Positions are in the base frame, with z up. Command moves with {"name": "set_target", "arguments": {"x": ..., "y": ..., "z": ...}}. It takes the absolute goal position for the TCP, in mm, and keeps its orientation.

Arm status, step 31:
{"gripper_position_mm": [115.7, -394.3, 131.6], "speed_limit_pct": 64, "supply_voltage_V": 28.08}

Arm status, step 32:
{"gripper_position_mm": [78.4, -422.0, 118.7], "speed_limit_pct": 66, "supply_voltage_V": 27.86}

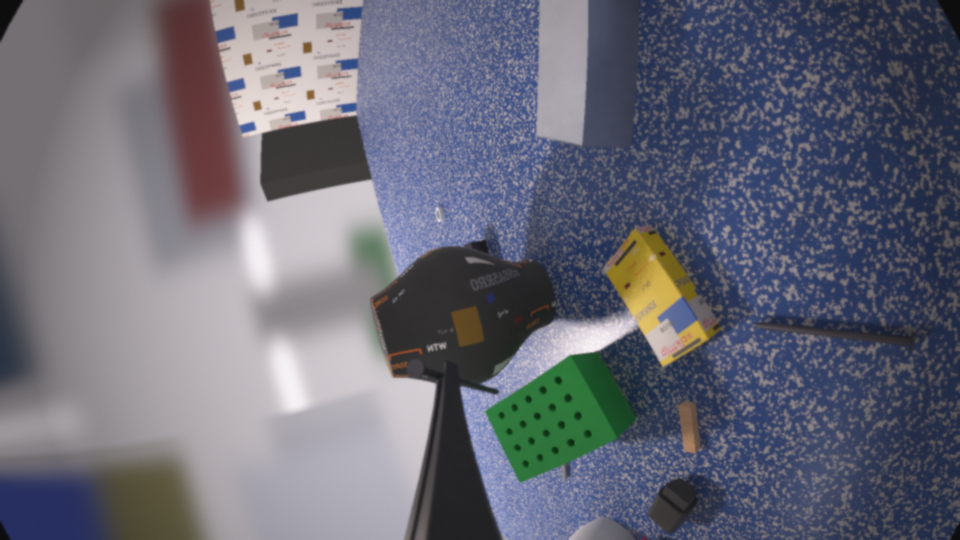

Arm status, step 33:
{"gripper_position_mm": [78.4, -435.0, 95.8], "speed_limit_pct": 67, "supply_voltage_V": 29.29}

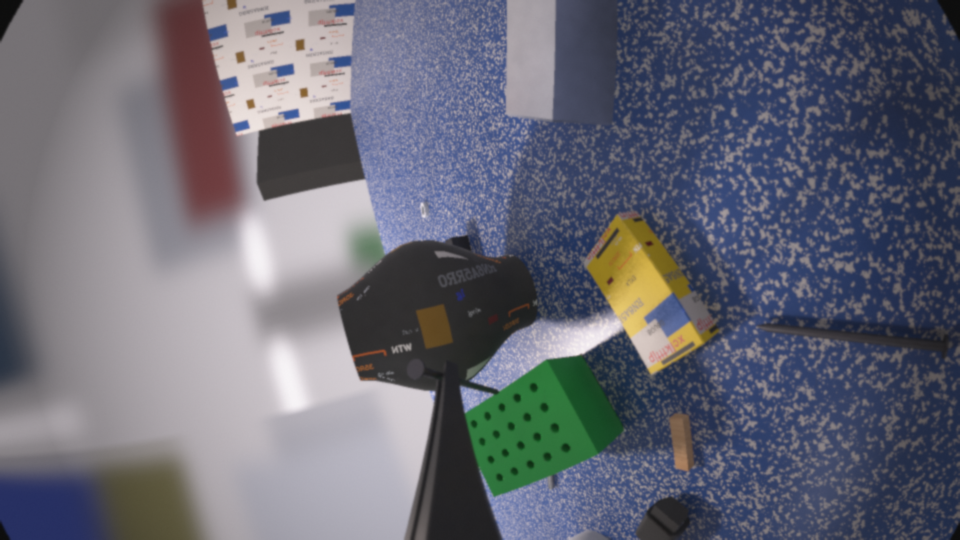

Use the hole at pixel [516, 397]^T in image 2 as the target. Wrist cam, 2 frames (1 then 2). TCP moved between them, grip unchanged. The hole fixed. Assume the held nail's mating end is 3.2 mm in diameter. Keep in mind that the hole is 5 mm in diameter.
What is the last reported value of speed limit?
67%

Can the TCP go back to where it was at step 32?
{"name": "set_target", "arguments": {"x": 78.4, "y": -422.0, "z": 118.7}}
